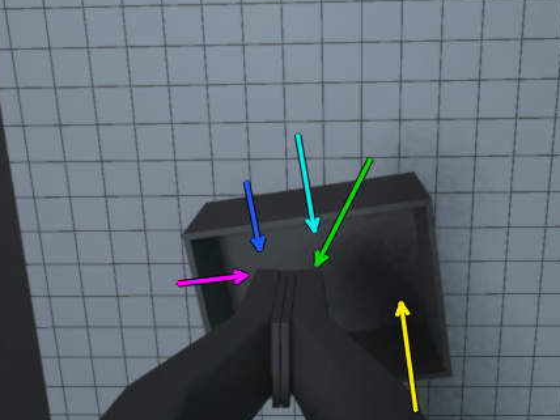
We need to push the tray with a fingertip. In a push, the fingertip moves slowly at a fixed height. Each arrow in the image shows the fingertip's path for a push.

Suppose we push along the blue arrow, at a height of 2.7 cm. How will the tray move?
It slides, and turns counterclockwise by about 15° (seen from above).
